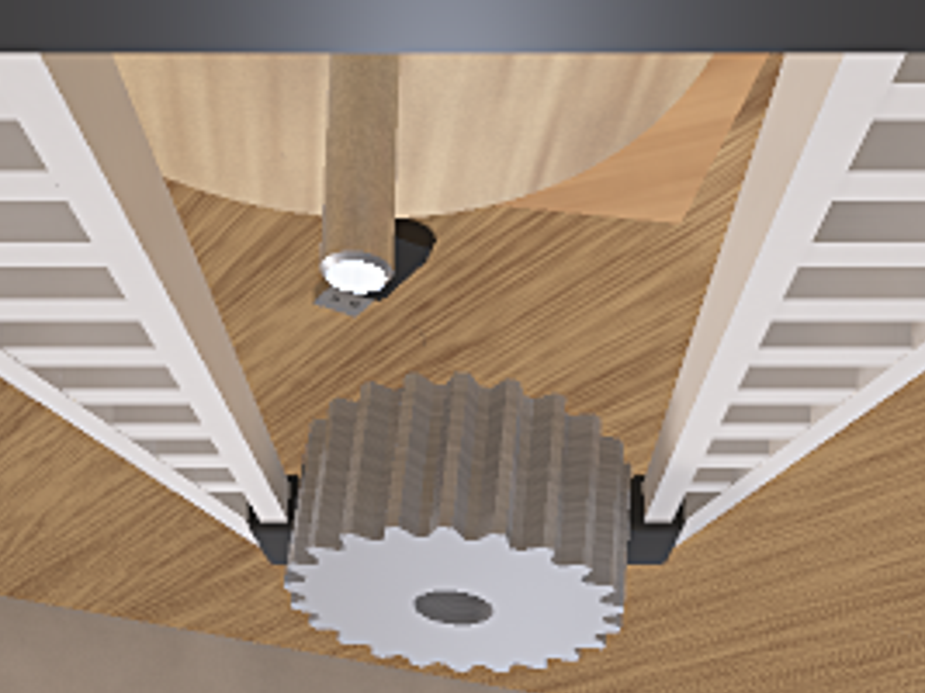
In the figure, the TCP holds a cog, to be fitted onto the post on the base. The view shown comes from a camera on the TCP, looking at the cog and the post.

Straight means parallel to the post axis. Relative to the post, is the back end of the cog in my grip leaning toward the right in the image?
No
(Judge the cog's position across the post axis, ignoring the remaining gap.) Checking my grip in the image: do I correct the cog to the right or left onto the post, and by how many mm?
Left, 15 mm
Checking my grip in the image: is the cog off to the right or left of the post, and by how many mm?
Right, 15 mm
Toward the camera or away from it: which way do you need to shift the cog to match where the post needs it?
Away
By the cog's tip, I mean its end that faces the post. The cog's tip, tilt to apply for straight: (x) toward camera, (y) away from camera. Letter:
x
